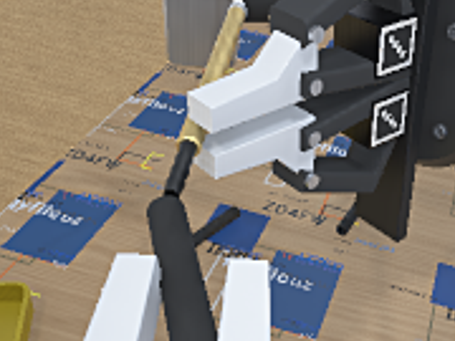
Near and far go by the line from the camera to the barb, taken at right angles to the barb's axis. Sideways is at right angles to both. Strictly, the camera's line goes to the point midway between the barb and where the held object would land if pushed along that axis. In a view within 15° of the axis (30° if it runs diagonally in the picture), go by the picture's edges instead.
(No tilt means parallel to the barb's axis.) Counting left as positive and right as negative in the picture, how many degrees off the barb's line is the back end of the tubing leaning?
-18°
